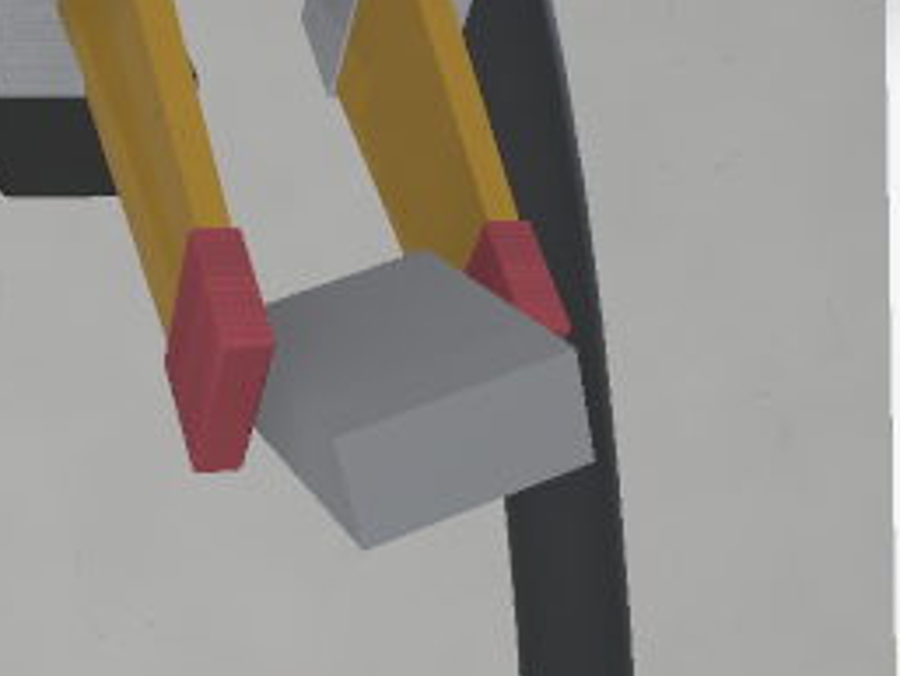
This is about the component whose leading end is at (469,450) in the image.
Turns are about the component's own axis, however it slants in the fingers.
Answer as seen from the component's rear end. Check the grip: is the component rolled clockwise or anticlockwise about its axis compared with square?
Clockwise
